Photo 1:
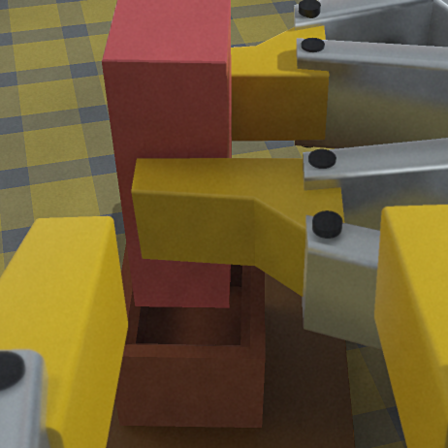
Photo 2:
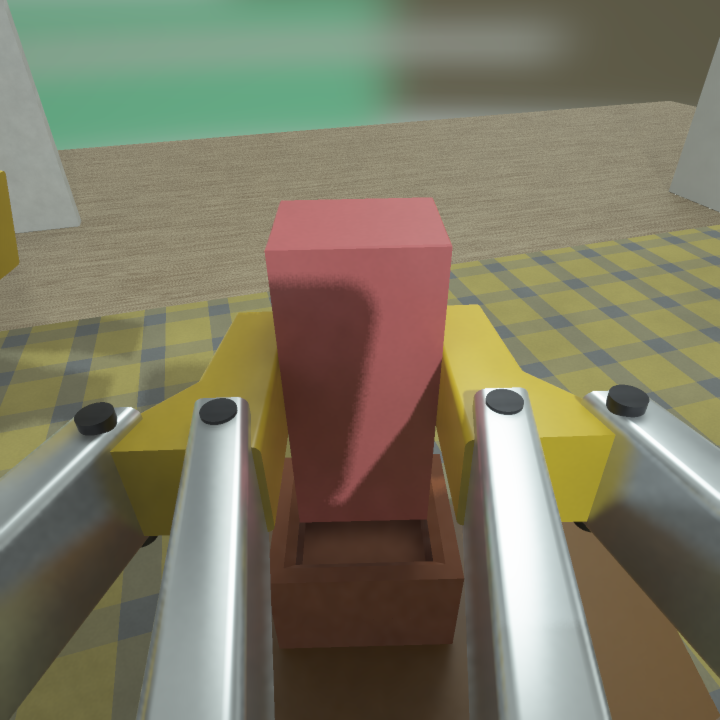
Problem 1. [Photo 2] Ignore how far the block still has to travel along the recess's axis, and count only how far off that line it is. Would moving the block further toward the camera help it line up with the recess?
Yes
